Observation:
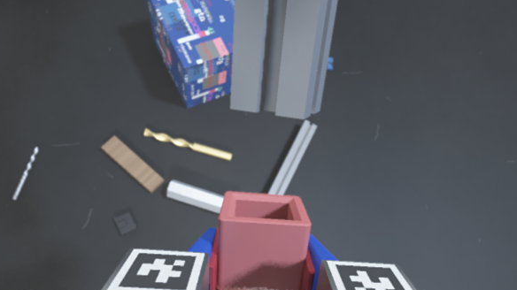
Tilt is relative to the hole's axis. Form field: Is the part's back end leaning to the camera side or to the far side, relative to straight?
The back end leans 4° to the camera side.

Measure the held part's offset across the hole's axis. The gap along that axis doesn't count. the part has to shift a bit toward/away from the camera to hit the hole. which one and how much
away, 14 mm

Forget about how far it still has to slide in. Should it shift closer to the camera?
No

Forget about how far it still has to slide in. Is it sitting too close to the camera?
Yes

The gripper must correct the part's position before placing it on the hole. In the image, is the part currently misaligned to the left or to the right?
To the right

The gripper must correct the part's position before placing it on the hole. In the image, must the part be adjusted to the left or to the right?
To the left
